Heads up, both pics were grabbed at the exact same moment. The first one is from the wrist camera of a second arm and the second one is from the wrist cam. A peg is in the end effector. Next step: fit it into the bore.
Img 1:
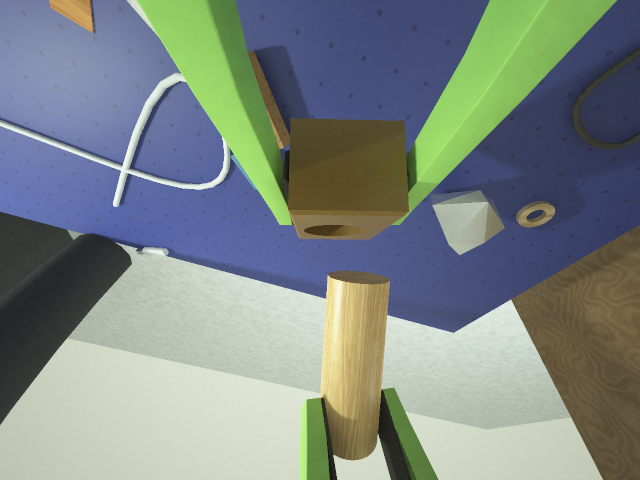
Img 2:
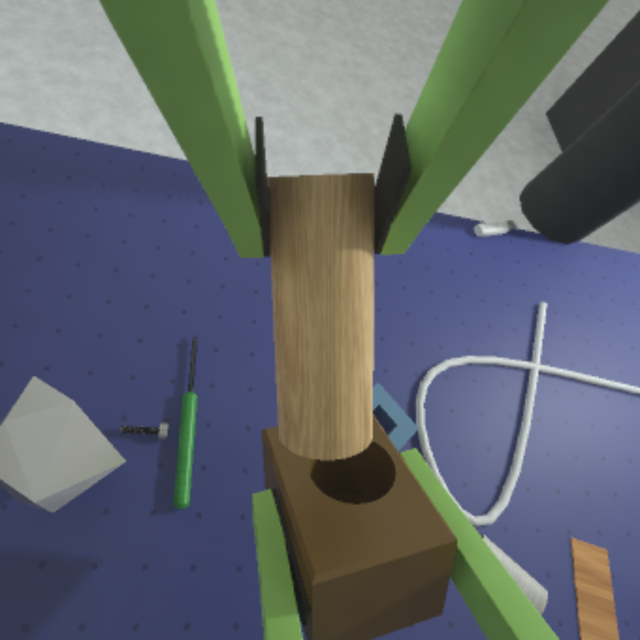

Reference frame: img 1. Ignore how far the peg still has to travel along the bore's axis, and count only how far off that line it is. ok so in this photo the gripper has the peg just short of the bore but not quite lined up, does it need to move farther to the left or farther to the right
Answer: farther to the left
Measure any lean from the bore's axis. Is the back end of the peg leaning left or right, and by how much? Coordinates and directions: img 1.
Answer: Left, 4°
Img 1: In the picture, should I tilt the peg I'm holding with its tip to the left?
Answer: Yes
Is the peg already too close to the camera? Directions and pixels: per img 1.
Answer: Yes
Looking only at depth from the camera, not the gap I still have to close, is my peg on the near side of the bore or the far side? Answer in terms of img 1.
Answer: It's on the near side.
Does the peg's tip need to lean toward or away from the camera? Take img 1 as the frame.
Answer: It needs to lean away from the camera.
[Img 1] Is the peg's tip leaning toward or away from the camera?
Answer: It's leaning toward the camera.
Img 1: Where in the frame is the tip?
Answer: (358, 276)
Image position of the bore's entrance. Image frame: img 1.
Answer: (333, 231)
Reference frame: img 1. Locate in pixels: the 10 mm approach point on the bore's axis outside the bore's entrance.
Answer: (333, 249)
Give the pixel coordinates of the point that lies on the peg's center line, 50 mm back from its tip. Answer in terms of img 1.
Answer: (351, 371)
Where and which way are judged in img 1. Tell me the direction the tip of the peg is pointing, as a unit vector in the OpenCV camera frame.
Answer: [0.06, -1.00, -0.06]
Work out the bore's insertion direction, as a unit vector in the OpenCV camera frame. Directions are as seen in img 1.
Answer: [0.01, -0.99, 0.15]
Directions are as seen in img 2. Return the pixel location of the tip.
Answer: (325, 431)
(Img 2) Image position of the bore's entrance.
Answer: (351, 466)
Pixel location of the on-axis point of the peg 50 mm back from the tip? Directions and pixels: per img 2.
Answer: (322, 286)
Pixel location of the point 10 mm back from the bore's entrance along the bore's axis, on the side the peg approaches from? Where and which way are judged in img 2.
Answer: (352, 446)
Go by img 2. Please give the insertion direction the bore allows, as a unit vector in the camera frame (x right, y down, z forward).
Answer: [0.03, 0.90, 0.43]
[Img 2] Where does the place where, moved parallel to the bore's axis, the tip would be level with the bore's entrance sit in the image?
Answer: (324, 483)
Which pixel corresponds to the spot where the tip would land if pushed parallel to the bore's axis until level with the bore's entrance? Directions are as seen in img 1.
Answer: (357, 229)
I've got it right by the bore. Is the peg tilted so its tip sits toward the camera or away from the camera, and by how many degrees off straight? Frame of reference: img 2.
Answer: Tip toward the camera, 12°
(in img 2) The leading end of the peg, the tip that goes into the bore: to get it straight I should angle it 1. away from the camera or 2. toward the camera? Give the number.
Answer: 1
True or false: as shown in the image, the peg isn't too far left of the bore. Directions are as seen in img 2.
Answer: False
